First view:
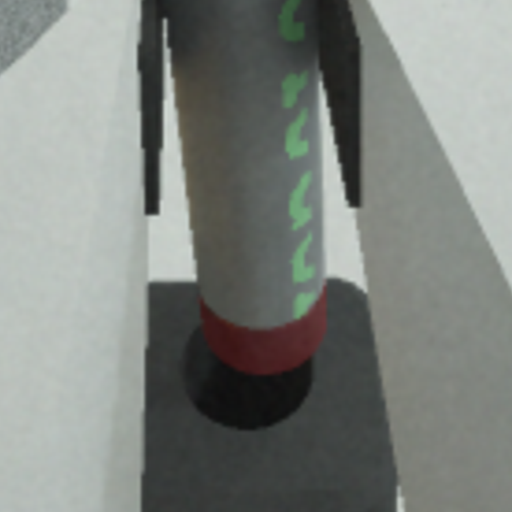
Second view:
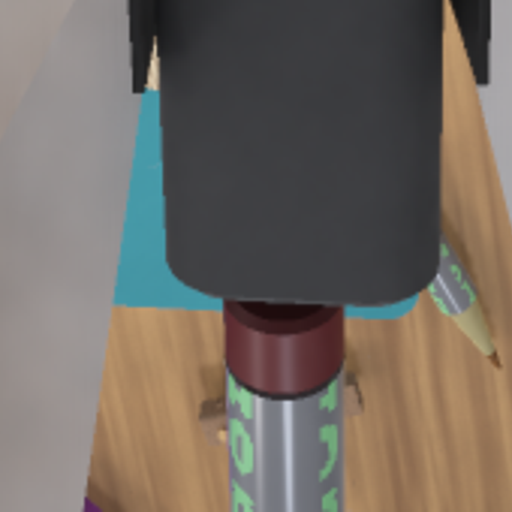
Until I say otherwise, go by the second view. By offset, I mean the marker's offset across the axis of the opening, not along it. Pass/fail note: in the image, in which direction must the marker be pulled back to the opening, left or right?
Right

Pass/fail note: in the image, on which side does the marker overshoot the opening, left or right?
Left

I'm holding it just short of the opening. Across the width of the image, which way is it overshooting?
To the left.

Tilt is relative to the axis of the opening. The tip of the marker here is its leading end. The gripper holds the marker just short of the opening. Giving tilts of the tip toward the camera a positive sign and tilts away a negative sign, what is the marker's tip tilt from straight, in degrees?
+2.0°

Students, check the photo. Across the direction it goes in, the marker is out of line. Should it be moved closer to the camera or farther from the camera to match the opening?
Farther

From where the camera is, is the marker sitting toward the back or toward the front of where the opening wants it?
front

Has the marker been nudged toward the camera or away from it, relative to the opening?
Toward it
